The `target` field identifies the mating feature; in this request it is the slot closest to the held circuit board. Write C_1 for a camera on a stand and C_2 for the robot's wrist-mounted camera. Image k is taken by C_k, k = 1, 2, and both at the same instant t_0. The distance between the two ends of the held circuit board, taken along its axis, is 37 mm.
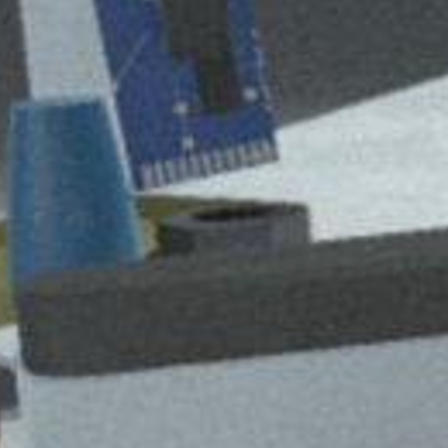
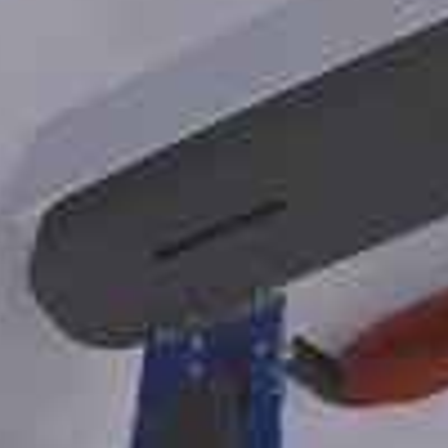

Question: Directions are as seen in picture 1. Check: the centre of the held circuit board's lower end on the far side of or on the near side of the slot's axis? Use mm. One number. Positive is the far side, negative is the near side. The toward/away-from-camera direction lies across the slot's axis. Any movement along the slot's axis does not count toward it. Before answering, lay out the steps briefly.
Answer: Picture 1: leading end at [206, 176], slot at [227, 261]
Picture 2: leading end at [214, 314], slot at [215, 232]
Let g be the gap along the axis, d the offset away from picture 1's camera, and s the offset to the right in picture 1
s ≈ -2.1 mm
In picture 1 it looks 14.1 mm out along the axis: 0.98 g + 0.18 d = 14.1
In picture 2 it looks 13.1 mm out along the axis: 0.56 g - 0.78 d - 0.28 s = 13.1
Solving: g = 15.3 mm, d = -5.0 mm
=> -5.0
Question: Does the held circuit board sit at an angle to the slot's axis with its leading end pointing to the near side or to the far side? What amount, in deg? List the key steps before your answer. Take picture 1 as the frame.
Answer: If it were straight, the held circuit board would be seen about 82° from end-on
It's seen about 77° from end-on
Its tail end leans 82 - 77 = 5° to the near side, so its leading end points to the far side
=> 5 deg to the far side
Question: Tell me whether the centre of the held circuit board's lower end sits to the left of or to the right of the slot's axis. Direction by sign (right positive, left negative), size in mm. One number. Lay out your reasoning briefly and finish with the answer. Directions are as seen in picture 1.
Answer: Leading end at [206, 176], slot at [227, 261]
Gap along the axis ≈ 15.3 mm
Pushed straight in, it lands at [215, 267]
Its miss has a component of 12.7 px left
Scale that way ≈ 5.95 px/mm
Offset = 12.7 / 5.95 = 2.1 mm
=> -2.1
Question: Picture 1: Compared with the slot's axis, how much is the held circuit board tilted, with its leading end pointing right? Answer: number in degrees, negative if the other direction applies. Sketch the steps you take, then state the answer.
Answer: Leading end at [206, 176]
10 mm back along its center line: [195, 116]
If it were straight, that would be at [201, 114]
The difference has a component of 6.2 px left
At about 6.14 px/mm, that's 6.2 / 6.14 = 1.0 mm
Its tail end leans asin(1.0 / 10) = 6° that way, so its leading end points right
=> 6
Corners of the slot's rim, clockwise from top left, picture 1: [153, 268], [298, 252], [300, 254], [155, 269]
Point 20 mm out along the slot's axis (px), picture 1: [216, 142]
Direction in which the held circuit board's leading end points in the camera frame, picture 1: [0.17, 0.90, 0.41]
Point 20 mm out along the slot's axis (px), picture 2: [216, 305]
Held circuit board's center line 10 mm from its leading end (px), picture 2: [210, 359]
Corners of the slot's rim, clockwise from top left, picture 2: [149, 257], [279, 199], [284, 207], [155, 265]
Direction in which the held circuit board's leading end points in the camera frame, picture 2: [0.09, -0.74, 0.67]
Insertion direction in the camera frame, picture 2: [0.02, -0.66, 0.75]
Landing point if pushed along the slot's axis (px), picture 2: [214, 259]
